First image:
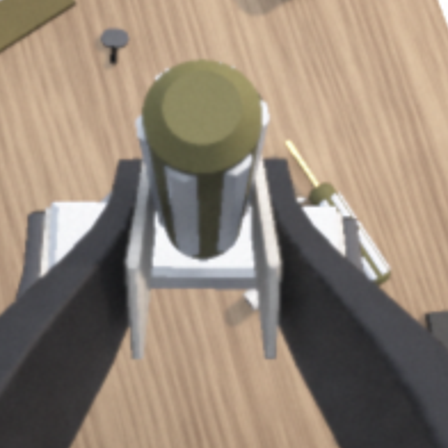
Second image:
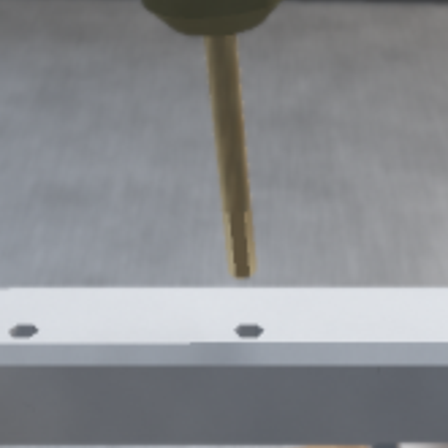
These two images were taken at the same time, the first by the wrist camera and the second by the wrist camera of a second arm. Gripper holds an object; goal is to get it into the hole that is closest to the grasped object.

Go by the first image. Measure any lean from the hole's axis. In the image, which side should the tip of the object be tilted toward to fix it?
Left
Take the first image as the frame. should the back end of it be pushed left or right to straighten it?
right
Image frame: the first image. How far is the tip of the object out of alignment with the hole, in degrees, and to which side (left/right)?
3 degrees, right
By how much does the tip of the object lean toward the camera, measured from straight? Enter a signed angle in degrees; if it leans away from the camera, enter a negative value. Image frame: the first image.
-6°
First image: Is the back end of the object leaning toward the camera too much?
Yes
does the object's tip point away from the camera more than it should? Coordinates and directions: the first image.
yes
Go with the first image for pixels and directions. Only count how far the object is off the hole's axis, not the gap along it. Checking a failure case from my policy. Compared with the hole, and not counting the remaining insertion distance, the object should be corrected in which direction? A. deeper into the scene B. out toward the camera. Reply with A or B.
A
